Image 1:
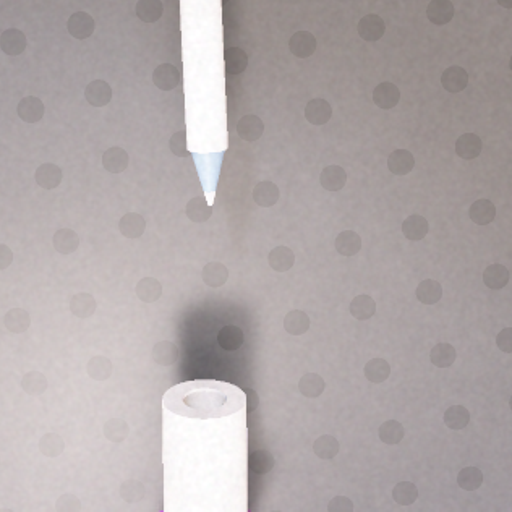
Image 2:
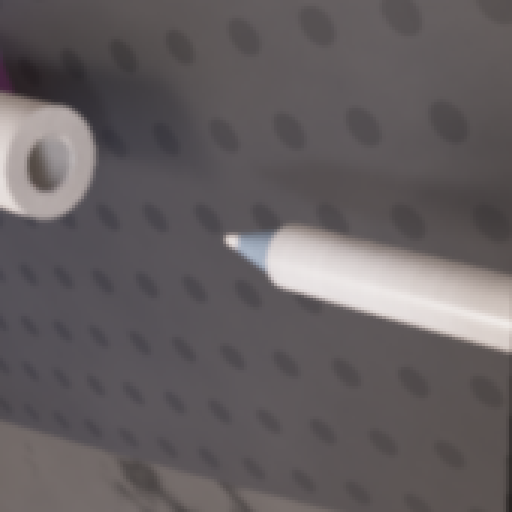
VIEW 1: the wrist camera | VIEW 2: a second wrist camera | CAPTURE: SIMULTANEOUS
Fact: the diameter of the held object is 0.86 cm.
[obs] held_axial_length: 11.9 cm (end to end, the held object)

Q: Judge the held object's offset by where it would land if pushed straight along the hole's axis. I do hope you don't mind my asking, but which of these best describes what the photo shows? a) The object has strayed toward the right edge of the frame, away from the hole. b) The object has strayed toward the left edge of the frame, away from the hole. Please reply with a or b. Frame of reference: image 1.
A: a
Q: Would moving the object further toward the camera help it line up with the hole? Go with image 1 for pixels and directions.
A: No
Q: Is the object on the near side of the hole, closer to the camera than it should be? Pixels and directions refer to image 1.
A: Yes
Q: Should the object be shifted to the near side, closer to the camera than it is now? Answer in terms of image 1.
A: No
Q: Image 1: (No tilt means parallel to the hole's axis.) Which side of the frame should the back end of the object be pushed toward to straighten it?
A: Right
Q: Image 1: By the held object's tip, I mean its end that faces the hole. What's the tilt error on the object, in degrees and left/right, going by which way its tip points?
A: 2° right
